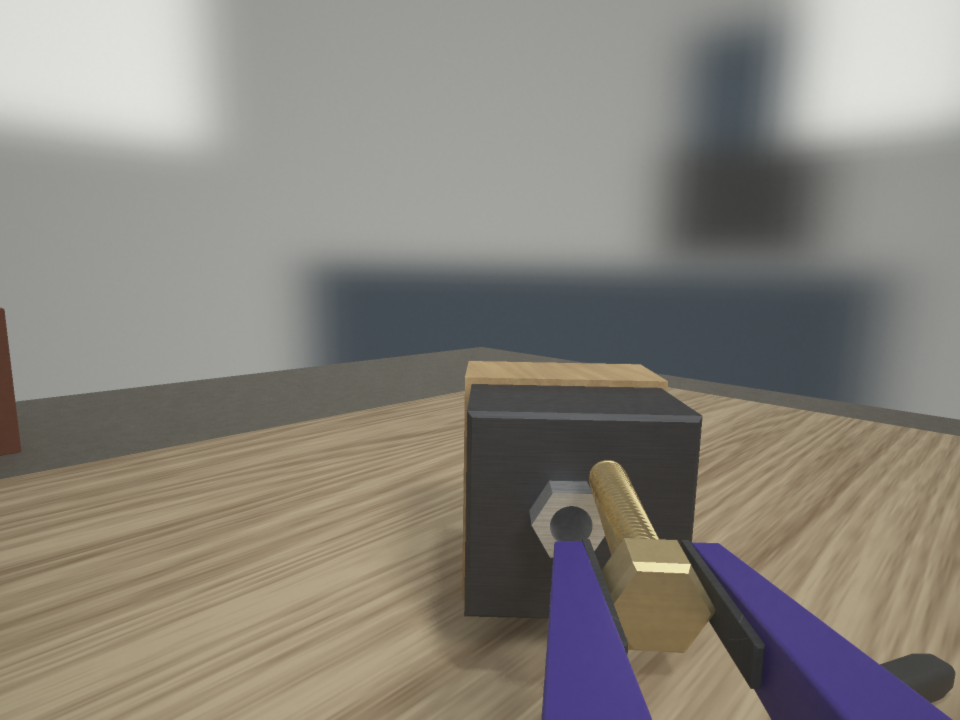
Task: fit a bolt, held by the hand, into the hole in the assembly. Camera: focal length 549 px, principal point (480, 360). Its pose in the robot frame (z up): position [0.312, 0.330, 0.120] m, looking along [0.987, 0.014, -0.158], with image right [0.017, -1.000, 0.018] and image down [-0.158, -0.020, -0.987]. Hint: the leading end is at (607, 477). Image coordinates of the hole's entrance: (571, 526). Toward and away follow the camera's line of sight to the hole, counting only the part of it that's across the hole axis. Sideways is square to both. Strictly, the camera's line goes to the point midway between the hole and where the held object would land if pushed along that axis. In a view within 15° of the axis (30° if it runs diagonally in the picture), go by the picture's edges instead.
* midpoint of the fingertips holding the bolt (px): (634, 555)
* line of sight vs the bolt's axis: 22°
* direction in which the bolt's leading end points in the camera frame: [0.08, -0.16, 0.98]
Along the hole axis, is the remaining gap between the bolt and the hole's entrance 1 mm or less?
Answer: yes
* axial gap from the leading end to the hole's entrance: 0 mm
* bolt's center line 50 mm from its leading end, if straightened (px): (668, 583)
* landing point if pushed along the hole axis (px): (606, 476)
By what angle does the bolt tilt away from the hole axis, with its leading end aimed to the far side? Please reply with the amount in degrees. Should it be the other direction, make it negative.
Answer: 2
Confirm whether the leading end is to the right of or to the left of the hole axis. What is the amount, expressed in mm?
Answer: right, 14 mm
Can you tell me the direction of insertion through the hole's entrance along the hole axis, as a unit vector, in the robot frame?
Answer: [1.00, 0.00, 0.00]
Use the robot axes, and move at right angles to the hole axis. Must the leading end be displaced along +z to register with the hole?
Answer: no
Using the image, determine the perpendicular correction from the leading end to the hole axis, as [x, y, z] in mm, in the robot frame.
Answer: [0.0, 8.8, -14.2]
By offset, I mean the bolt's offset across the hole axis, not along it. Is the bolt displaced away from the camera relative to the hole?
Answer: No
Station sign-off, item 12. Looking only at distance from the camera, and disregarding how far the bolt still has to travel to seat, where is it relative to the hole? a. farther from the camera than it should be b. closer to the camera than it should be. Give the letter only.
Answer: b
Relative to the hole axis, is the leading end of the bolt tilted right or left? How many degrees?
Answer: right, 3°
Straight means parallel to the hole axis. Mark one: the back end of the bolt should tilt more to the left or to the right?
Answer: right
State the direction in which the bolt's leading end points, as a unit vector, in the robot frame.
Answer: [1.00, -0.07, 0.00]
